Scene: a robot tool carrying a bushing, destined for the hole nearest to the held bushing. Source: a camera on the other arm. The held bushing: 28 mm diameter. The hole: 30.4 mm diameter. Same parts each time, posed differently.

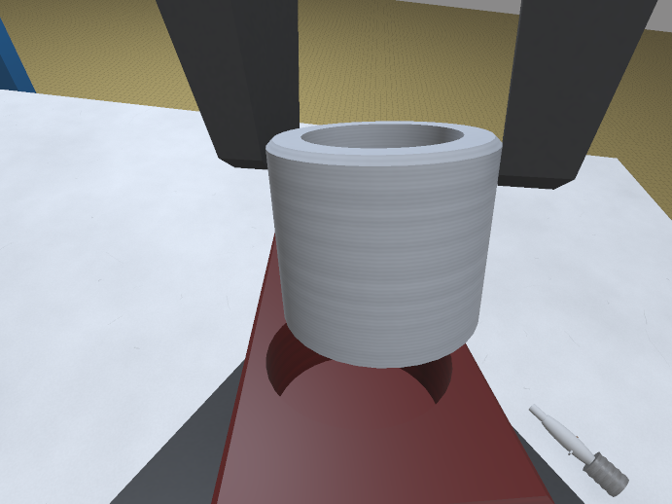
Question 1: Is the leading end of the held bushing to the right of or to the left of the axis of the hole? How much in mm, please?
right, 3 mm
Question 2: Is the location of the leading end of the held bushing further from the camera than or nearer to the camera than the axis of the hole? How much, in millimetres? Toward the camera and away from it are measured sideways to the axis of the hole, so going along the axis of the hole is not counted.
nearer, 2 mm
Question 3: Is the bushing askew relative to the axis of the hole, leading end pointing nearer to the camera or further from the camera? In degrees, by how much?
0 degrees
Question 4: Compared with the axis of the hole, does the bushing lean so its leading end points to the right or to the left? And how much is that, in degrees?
right, 2 degrees

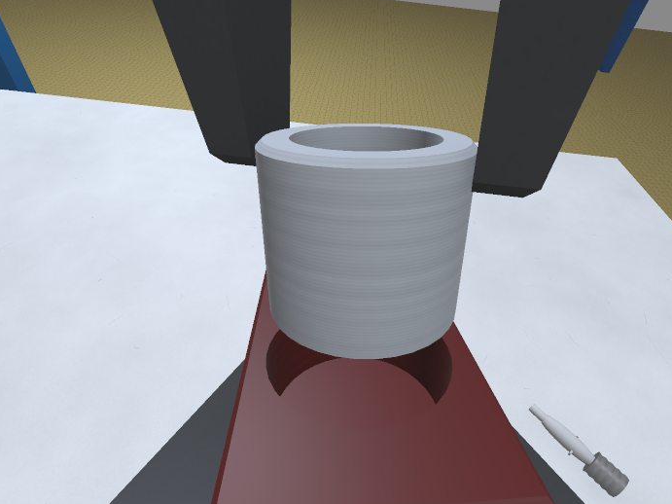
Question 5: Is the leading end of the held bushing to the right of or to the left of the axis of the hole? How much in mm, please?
0 mm
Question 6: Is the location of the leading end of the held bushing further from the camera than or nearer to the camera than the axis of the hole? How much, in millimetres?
0 mm
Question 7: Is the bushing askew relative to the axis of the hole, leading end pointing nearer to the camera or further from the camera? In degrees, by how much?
0 degrees
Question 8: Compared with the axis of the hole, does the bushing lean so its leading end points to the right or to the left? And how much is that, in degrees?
0 degrees

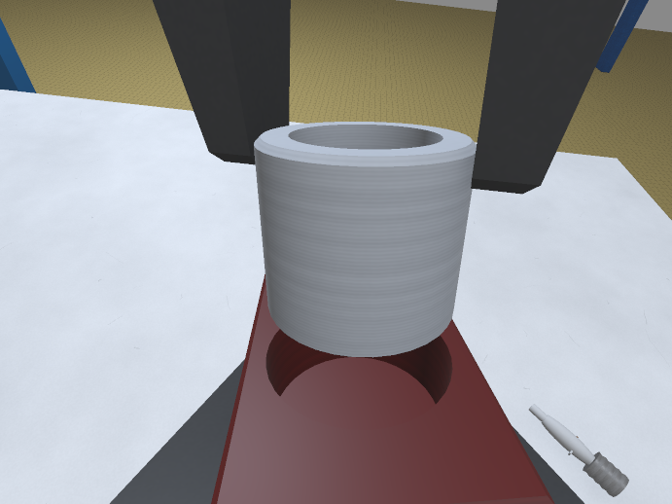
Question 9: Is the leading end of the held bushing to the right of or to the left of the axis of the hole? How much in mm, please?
0 mm
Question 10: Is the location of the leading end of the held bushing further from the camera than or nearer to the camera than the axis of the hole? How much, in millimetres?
0 mm
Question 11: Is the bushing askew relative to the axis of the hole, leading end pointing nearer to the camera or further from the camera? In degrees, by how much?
0 degrees
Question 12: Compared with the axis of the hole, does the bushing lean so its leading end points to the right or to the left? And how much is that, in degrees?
0 degrees

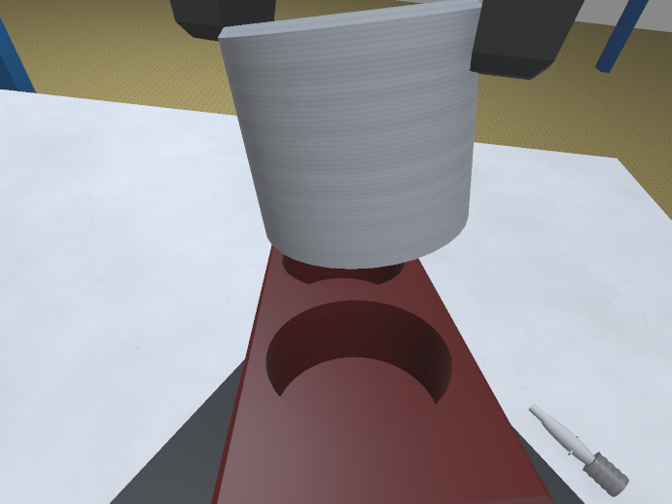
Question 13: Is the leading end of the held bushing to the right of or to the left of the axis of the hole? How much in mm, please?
0 mm
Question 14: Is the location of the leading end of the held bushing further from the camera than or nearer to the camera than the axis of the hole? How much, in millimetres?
further, 1 mm
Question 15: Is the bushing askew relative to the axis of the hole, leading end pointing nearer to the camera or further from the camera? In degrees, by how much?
further, 7 degrees
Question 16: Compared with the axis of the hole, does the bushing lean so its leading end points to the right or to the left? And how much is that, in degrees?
right, 6 degrees

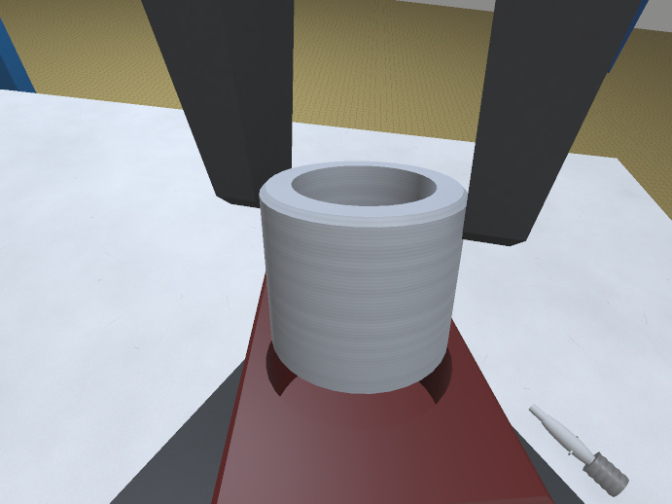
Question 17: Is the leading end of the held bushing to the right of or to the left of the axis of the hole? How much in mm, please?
0 mm
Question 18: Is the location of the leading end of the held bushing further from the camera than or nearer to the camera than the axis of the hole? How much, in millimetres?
0 mm
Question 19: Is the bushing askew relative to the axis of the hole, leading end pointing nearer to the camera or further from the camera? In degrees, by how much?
0 degrees
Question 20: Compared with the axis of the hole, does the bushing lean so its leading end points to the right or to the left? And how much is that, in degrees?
0 degrees

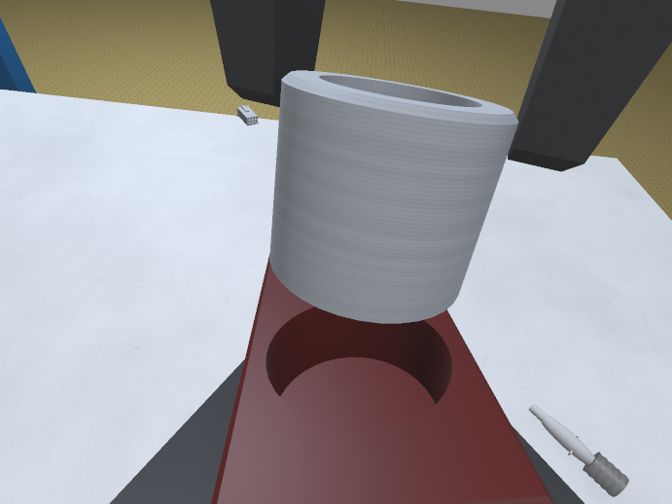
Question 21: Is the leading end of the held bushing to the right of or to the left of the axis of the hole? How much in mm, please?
right, 1 mm
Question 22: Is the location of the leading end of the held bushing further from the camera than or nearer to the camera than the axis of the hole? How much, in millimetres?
0 mm
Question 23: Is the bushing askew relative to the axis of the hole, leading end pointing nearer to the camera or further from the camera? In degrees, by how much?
further, 2 degrees
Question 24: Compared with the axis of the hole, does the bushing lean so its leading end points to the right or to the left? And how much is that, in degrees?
left, 8 degrees
